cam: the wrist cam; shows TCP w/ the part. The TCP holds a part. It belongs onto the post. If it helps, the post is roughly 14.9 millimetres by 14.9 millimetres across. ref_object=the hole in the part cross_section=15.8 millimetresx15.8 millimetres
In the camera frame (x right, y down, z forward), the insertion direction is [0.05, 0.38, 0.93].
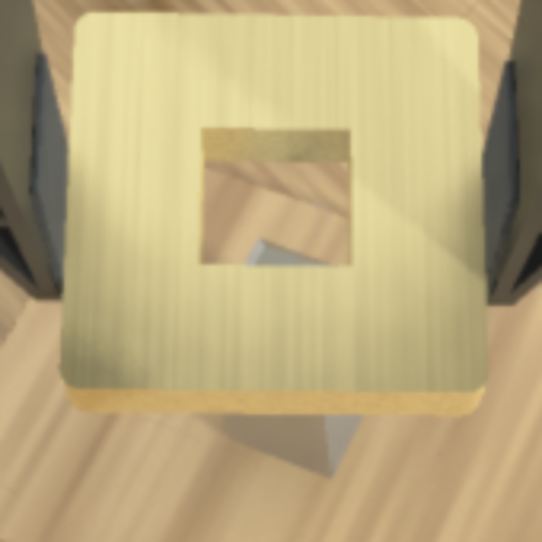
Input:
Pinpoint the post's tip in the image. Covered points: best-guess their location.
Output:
(287, 300)
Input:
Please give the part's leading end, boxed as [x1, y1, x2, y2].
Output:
[67, 48, 480, 416]
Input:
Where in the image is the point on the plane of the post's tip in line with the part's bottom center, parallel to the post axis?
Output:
(286, 299)
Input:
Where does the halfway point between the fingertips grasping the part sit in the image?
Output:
(275, 240)
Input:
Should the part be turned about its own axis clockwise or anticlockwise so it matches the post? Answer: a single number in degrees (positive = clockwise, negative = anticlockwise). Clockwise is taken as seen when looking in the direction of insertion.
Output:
+25
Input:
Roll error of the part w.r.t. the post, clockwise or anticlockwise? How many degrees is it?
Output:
anticlockwise, 25 degrees
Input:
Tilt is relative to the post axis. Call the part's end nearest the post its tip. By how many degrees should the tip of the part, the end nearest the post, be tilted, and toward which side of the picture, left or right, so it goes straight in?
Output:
4° to the right
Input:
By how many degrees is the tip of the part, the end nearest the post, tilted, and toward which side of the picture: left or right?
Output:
4° to the left
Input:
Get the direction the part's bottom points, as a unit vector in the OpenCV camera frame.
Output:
[-0.03, 0.27, 0.96]
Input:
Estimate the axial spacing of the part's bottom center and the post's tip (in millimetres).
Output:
15.3 mm
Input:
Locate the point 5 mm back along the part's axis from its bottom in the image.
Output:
(275, 205)
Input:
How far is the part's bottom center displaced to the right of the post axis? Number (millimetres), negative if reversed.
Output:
-0.2
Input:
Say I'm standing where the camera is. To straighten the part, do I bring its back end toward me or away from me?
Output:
Away
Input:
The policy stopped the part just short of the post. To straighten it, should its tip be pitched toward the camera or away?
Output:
Its tip should be pitched toward the camera.
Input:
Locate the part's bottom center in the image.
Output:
(275, 227)
